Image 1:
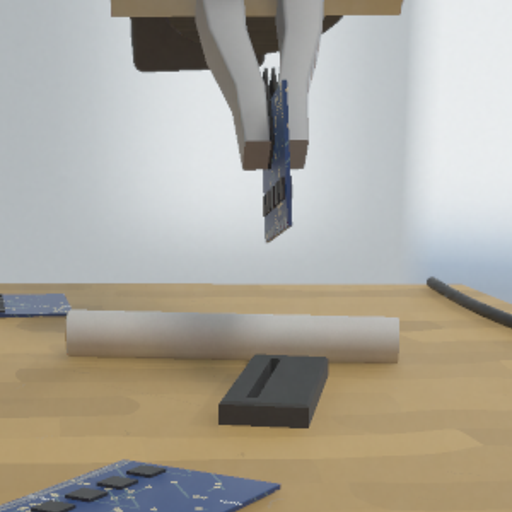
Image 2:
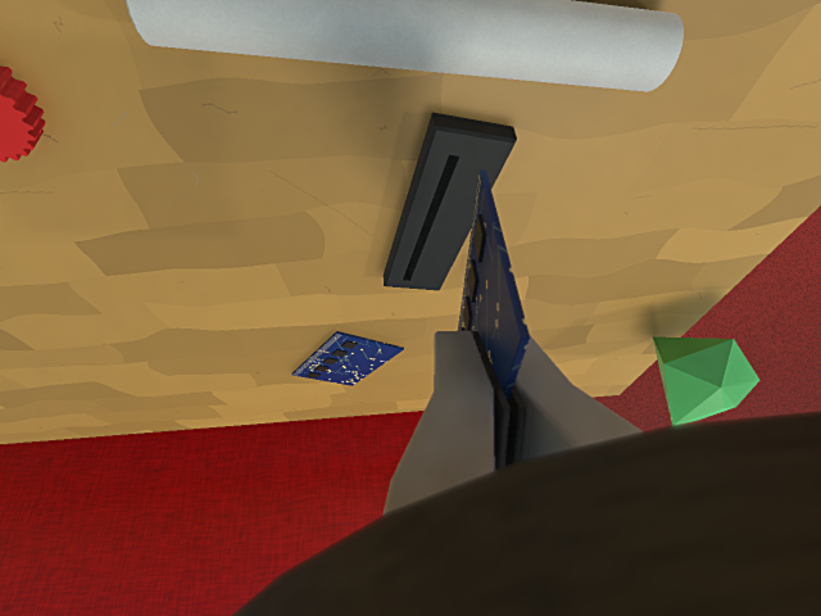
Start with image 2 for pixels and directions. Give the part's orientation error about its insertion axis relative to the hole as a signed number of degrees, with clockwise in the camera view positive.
-13°
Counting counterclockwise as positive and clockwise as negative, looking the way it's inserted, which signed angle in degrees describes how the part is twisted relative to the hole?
13°
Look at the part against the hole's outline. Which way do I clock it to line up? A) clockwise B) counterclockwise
A
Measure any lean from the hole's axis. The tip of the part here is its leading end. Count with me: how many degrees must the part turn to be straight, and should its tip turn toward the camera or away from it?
10 degrees, toward the camera.
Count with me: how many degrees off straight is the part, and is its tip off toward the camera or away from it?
10 degrees, away from the camera.
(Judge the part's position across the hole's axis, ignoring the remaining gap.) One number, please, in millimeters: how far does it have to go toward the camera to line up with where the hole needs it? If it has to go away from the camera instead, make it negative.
-28.9 mm
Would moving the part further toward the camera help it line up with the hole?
No
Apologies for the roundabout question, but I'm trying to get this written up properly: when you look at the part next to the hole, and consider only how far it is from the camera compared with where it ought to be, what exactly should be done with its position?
Move it farther from the camera
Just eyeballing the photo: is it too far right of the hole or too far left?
It's too far right.
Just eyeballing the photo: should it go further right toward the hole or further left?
It should go further left.
